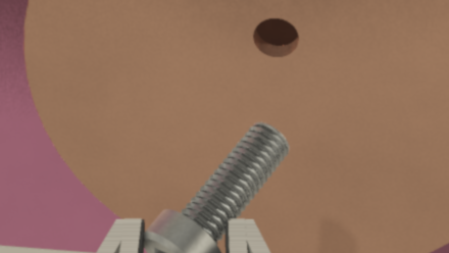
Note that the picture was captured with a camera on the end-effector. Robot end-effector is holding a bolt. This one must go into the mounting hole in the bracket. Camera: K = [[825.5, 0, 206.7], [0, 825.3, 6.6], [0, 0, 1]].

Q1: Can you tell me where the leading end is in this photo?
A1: (271, 137)

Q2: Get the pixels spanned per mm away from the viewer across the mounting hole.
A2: 3.4

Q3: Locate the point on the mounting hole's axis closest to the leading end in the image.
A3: (260, 124)

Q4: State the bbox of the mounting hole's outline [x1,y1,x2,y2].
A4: [253, 18, 298, 57]

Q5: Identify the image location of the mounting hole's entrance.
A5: (275, 38)

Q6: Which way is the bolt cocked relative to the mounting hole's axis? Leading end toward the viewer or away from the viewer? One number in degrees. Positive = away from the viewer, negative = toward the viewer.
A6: -21

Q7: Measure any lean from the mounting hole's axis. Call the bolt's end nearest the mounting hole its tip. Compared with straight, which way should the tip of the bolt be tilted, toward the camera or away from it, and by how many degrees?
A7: Away from the camera, 21°

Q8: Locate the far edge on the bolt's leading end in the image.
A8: (272, 150)

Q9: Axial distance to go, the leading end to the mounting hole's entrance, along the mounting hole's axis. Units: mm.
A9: 36 mm

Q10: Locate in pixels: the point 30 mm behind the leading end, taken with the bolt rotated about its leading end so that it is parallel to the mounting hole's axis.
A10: (255, 237)

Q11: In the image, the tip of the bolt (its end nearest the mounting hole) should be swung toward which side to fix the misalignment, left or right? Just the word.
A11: left

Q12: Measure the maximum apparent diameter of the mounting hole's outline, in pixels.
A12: 46 px

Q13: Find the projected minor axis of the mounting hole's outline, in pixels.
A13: 39 px

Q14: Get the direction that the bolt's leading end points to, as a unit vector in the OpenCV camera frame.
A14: [0.60, -0.61, 0.52]

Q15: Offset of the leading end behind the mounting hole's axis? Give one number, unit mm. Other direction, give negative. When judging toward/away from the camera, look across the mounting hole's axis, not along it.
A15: 3

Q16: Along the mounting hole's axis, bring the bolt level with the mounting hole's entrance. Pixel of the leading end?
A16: (285, 50)
